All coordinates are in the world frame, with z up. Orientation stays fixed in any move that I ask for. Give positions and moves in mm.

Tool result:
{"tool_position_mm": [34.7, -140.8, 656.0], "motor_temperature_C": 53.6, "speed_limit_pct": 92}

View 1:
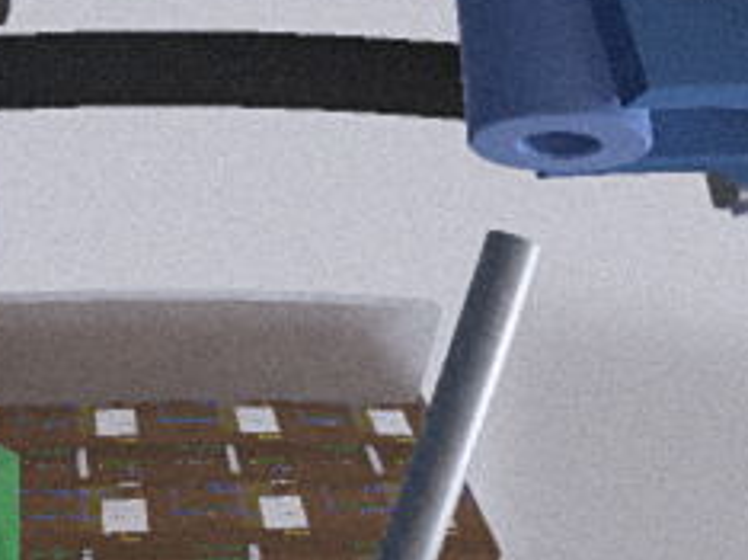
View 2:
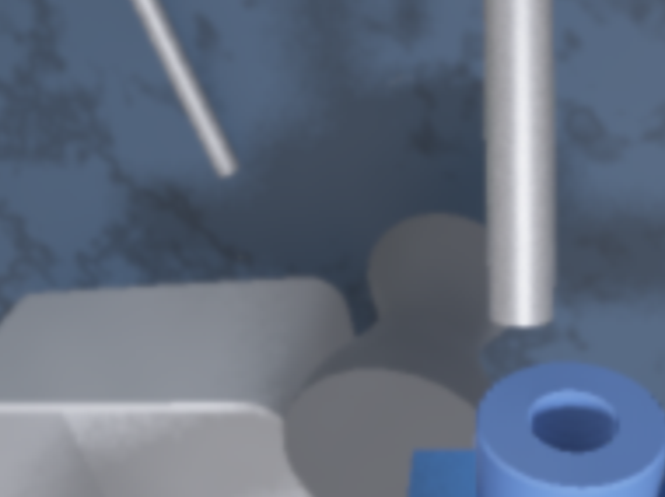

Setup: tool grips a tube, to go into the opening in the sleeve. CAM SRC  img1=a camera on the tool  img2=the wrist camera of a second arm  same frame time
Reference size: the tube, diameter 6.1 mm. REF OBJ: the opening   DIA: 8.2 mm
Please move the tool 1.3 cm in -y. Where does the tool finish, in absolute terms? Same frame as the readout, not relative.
[34.7, -153.8, 656.0]
